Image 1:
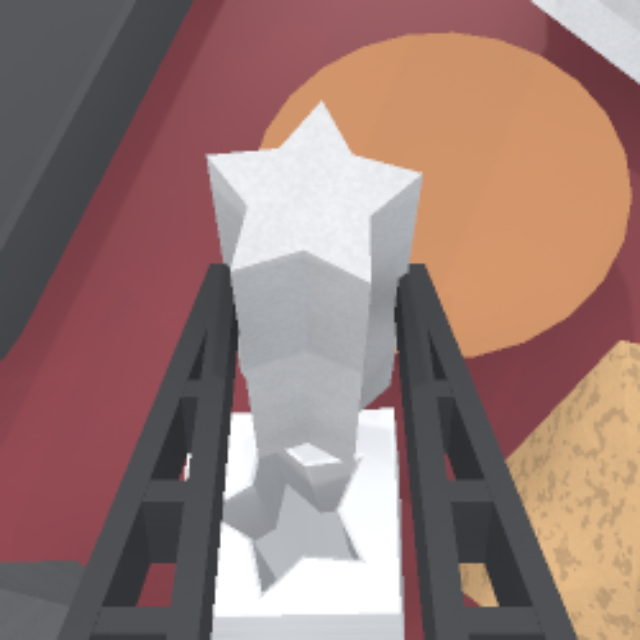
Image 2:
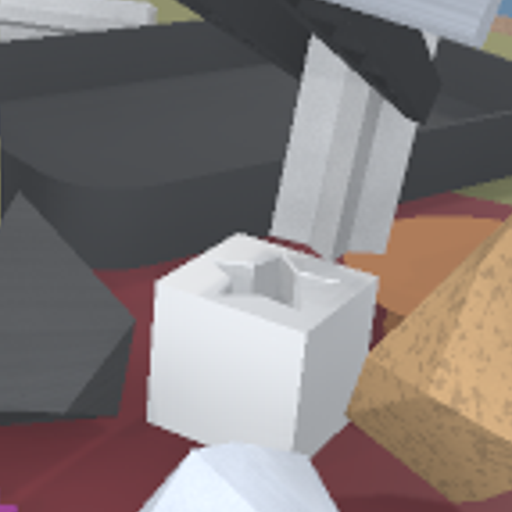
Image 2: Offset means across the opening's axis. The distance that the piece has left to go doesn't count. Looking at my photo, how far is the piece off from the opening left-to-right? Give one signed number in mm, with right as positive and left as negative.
+12.1 mm
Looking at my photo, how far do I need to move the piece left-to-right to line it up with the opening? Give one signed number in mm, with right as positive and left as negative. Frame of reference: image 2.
-12.1 mm
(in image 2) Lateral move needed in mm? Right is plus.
-12.1 mm
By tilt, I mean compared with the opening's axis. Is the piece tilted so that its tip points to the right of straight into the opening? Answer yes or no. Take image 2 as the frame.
no
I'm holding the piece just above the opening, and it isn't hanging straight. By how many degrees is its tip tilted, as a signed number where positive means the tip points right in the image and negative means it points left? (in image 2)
-5.2°
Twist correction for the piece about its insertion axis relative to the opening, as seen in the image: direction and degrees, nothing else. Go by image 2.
counterclockwise 23.7°
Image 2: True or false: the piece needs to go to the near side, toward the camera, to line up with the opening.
True
